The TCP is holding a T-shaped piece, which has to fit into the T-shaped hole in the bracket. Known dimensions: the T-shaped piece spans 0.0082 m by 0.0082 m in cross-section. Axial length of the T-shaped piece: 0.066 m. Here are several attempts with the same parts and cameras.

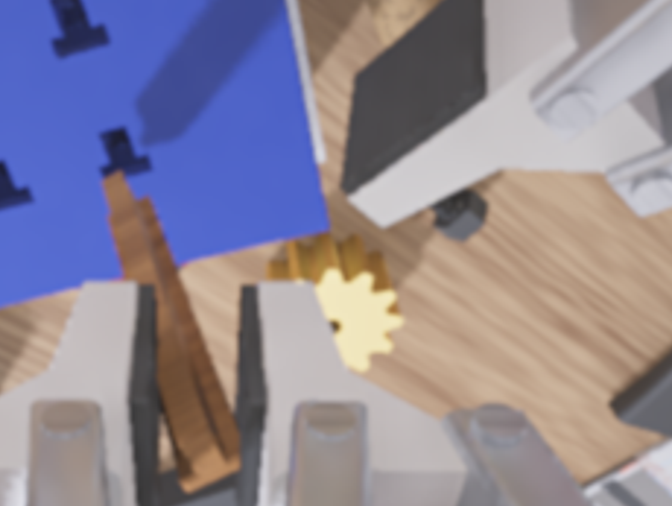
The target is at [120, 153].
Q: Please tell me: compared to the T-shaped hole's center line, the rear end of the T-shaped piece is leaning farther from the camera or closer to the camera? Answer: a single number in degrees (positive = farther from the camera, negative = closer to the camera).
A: -5

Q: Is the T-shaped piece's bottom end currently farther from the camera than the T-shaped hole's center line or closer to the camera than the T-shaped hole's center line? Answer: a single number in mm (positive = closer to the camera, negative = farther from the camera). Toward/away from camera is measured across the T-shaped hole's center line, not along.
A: -2.6

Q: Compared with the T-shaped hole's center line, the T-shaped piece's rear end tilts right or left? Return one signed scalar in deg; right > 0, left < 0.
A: 12

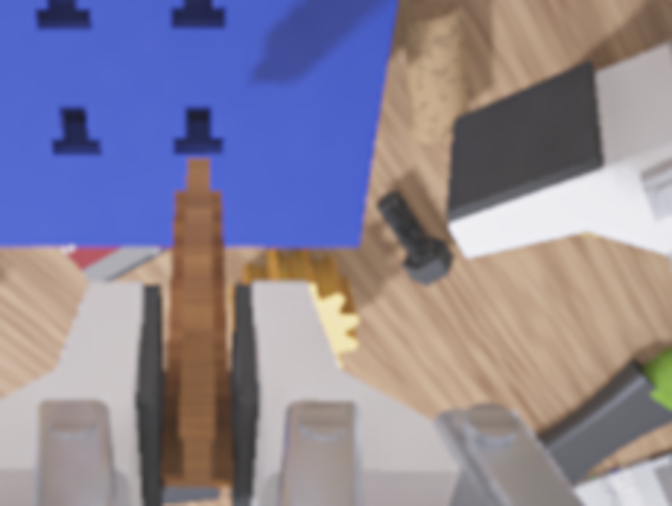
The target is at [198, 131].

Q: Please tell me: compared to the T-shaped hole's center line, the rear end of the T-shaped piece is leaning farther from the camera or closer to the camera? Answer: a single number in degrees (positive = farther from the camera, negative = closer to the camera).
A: 0

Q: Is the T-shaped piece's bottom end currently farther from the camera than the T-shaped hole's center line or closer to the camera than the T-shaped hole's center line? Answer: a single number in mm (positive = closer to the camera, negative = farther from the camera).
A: 0.0

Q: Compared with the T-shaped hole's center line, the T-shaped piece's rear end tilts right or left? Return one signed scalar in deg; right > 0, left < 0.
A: 0

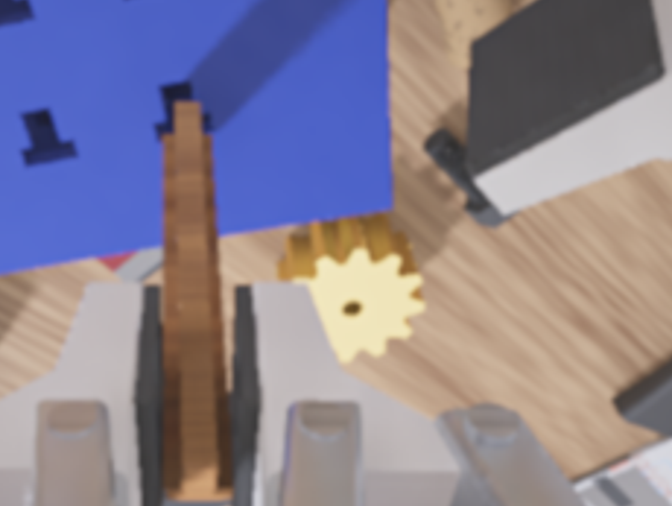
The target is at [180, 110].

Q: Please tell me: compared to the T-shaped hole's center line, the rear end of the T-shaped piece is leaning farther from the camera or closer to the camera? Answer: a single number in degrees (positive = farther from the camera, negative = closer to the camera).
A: 10

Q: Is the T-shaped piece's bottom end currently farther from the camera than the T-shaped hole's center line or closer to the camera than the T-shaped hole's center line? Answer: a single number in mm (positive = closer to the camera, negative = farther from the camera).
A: -1.0

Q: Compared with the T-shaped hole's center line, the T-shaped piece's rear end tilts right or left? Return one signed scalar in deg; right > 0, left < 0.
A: 2

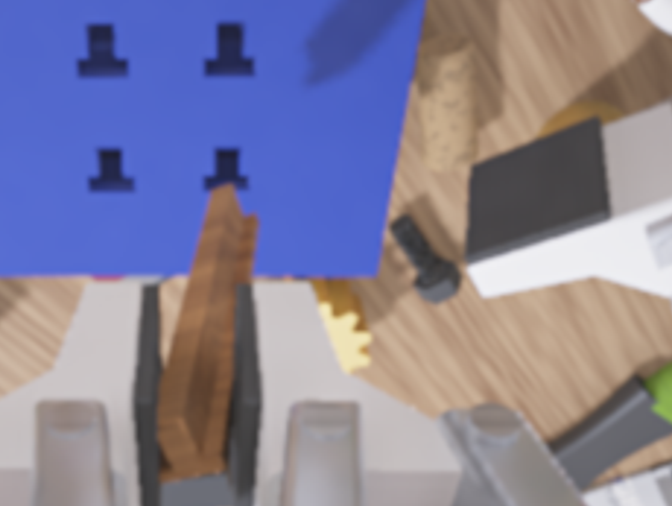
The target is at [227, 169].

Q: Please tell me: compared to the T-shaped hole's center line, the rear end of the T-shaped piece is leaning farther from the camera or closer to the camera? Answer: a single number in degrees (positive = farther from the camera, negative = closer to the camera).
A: -7

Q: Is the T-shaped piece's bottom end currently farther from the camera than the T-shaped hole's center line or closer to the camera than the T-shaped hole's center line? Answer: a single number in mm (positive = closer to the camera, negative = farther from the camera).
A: 4.7

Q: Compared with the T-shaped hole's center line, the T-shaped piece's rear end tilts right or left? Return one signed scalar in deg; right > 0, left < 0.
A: -6

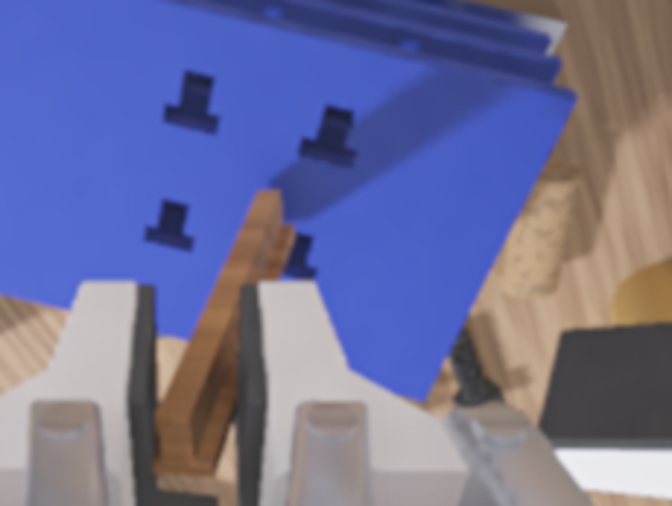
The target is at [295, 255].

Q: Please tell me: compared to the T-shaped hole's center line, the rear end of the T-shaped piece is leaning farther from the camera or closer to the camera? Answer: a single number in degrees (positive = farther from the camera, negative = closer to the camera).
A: -4

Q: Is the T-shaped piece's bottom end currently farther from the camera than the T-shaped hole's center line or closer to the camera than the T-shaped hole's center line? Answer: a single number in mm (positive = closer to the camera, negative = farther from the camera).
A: 8.9

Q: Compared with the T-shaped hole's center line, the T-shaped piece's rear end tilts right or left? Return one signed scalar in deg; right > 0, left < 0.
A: -4

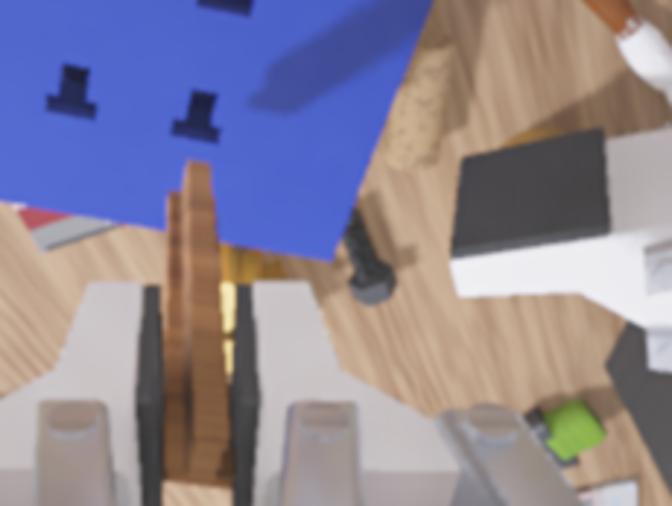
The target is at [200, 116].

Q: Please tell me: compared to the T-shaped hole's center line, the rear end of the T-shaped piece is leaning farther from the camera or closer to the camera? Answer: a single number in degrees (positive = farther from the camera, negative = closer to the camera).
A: -2

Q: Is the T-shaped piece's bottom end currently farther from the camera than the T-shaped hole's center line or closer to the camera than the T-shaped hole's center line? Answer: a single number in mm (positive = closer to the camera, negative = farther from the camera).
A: -4.1

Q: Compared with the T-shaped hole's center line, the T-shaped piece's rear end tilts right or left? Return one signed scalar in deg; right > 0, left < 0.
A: 2

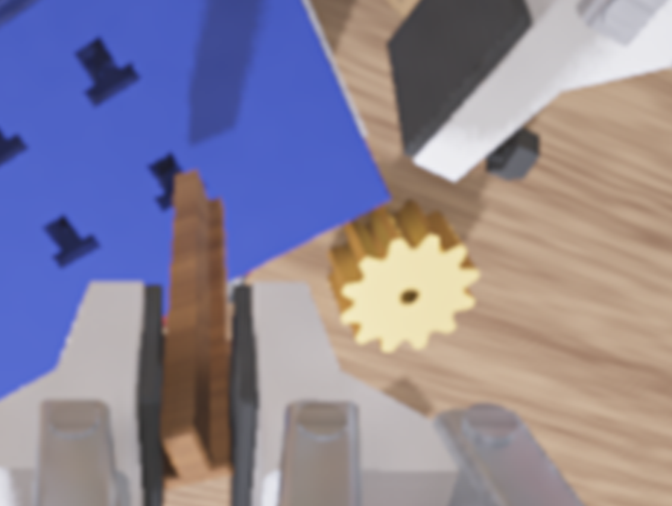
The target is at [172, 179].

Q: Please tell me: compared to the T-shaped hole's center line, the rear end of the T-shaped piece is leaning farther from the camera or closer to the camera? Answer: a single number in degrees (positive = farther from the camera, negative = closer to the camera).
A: -2

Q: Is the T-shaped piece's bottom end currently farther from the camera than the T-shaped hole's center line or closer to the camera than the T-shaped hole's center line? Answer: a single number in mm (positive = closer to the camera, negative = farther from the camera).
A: 1.7

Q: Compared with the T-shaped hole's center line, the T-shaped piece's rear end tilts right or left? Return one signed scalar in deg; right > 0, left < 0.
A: -5
